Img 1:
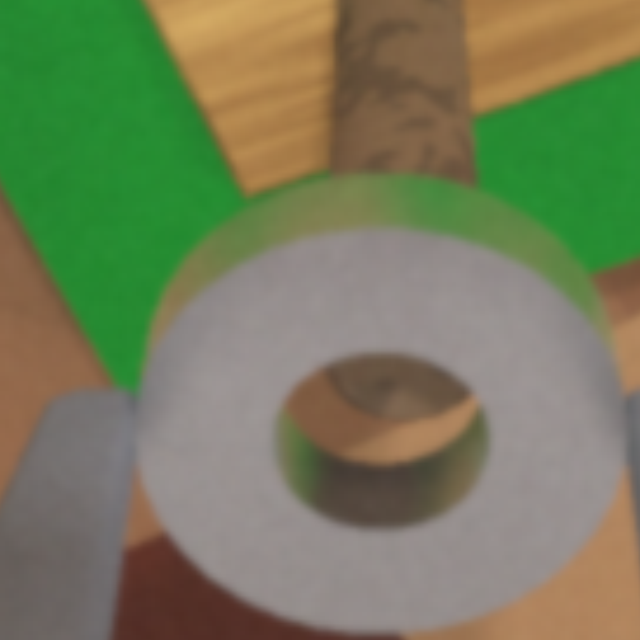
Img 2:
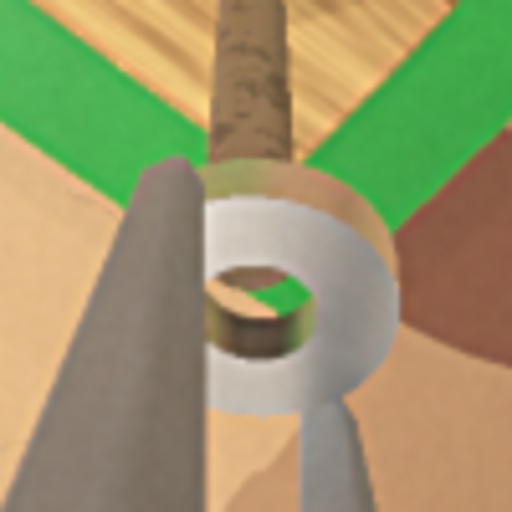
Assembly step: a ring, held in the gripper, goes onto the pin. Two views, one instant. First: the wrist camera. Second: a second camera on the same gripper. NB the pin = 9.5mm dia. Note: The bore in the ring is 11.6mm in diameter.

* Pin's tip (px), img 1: (406, 362)
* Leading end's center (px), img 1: (381, 378)
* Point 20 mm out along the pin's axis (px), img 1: (410, 598)
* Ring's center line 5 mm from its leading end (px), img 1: (381, 427)
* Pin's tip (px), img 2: (249, 256)
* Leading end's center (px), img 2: (260, 271)
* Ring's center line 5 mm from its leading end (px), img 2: (257, 303)
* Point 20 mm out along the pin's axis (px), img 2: (248, 392)
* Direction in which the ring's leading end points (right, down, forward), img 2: [0.06, -0.39, 0.92]
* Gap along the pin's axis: 1 mm
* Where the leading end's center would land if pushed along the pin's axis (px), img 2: (260, 265)
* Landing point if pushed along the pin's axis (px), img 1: (381, 368)
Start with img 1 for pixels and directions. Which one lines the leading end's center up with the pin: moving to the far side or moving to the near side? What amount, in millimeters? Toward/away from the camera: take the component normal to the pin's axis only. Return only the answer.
0 mm
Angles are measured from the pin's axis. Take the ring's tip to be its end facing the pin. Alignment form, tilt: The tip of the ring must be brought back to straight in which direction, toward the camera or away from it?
The tip must be brought back 4° toward the camera.
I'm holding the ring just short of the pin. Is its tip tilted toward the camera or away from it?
Away from the camera.
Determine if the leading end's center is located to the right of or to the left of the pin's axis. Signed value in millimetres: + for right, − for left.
-1
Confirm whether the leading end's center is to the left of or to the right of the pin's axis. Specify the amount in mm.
1 mm left
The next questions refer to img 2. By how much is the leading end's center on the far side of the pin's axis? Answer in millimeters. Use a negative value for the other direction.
1
